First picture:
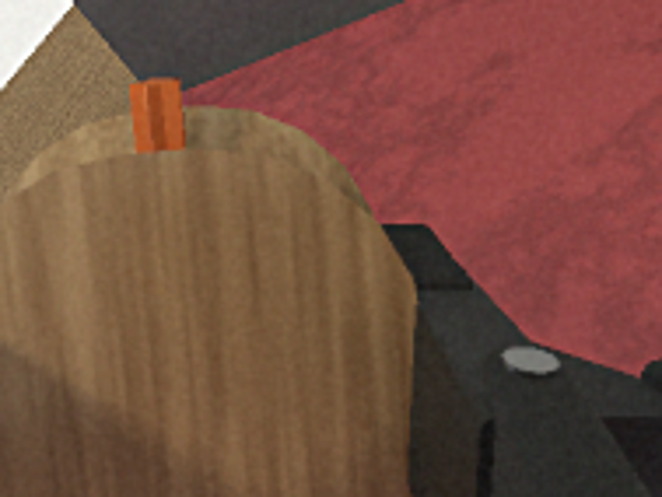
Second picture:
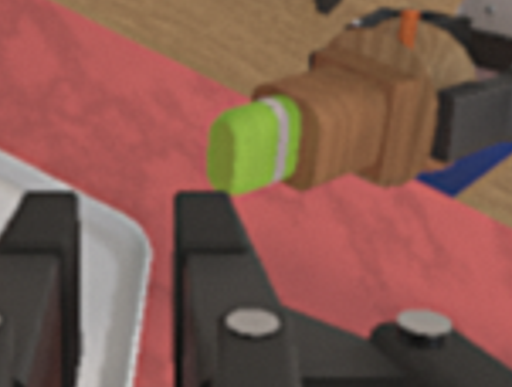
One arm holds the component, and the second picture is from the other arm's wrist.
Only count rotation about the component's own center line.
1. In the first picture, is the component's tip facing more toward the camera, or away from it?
Away
